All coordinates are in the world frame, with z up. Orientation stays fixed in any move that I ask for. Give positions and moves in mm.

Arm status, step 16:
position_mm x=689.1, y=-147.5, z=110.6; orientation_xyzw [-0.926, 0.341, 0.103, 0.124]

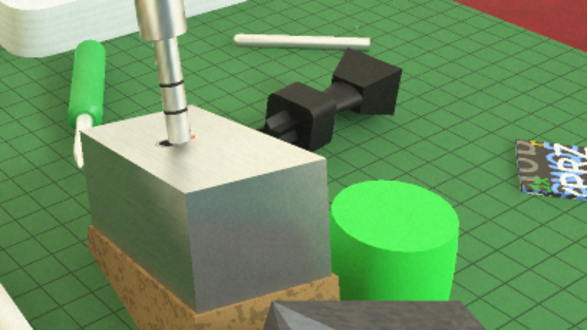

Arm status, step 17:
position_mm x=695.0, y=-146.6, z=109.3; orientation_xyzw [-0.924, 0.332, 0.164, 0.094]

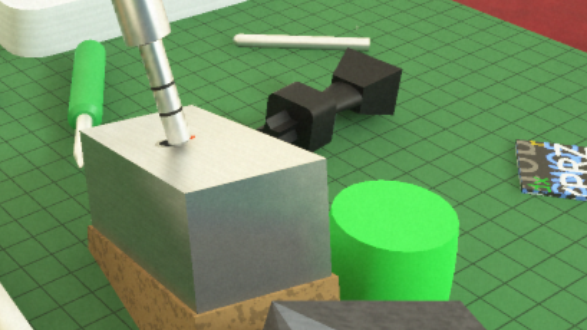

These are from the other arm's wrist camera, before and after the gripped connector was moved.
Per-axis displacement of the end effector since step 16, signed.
x=5.9, y=0.9, z=-1.3
